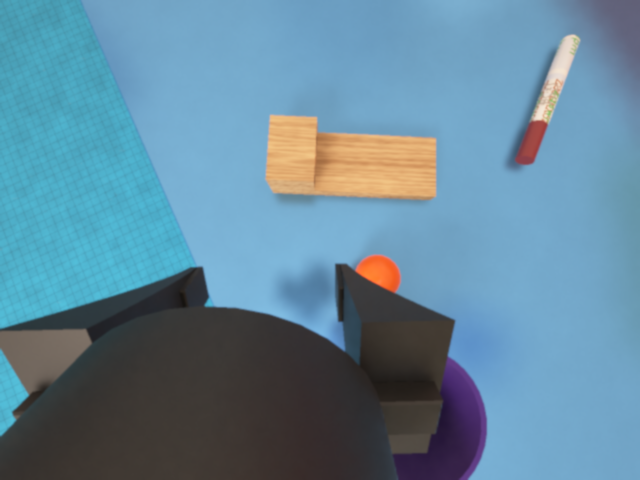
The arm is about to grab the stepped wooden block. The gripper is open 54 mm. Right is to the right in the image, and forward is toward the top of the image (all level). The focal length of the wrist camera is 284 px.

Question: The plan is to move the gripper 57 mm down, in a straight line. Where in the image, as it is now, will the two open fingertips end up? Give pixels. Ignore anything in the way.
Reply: (242, 278) and (329, 276)

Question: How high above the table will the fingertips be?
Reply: 98 mm

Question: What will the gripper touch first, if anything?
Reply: Nothing

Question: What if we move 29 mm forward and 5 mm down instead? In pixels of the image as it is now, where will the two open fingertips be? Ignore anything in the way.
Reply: (213, 215) and (333, 213)

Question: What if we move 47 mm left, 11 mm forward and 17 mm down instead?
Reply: (124, 258) and (236, 255)

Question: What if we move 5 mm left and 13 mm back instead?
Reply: (193, 312) and (323, 309)

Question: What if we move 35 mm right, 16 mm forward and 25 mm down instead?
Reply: (295, 248) and (399, 245)
